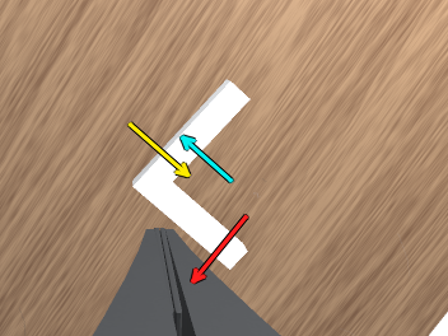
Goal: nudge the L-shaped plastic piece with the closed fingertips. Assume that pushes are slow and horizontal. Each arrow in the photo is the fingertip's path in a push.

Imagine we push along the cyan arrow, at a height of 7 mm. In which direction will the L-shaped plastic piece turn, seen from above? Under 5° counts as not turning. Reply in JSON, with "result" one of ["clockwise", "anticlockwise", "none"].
{"result": "anticlockwise"}
